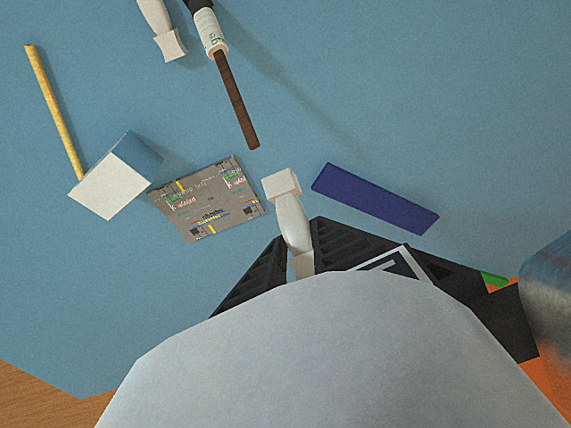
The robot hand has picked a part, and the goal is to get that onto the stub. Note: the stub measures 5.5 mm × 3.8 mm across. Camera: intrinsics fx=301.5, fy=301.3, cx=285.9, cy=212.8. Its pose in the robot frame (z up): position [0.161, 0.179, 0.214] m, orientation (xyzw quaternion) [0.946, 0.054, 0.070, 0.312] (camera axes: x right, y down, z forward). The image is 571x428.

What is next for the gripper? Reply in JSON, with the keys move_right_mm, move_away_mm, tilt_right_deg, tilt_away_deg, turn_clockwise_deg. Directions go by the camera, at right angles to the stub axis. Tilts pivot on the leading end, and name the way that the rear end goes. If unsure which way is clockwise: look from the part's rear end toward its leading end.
{"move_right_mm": -5.3, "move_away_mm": 4.5, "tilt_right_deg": 3, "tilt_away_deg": -1, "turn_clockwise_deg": 0}

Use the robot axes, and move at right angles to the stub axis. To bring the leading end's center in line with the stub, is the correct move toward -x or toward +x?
-x

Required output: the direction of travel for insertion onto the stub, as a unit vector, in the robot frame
[-0.36, 0.52, -0.78]

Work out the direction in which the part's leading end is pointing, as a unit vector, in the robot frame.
[-0.31, 0.55, -0.77]

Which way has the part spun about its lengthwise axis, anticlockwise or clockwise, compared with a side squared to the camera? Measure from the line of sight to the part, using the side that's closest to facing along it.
anticlockwise
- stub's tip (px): (254, 147)
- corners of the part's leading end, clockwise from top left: (260, 179), (289, 166), (296, 174), (269, 185)
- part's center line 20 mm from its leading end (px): (292, 218)
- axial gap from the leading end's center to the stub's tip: 20.4 mm
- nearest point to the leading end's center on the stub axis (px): (269, 184)
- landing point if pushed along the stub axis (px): (263, 139)
